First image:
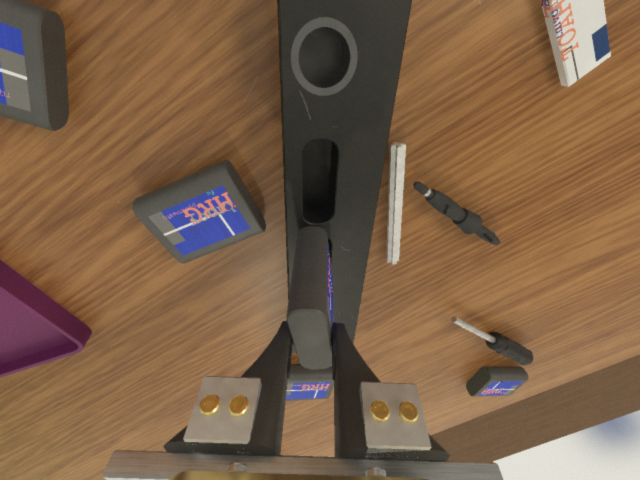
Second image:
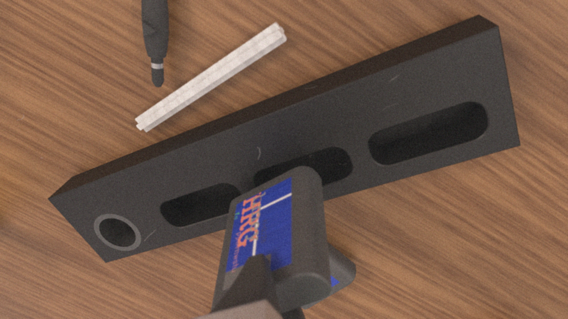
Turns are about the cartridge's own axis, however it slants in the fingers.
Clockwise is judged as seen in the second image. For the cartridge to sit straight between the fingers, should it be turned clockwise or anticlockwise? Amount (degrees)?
9 degrees clockwise

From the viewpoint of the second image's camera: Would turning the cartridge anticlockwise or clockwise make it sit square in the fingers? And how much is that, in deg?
9 degrees clockwise

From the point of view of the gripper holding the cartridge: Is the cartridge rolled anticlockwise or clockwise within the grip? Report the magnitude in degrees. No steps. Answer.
9 degrees anticlockwise
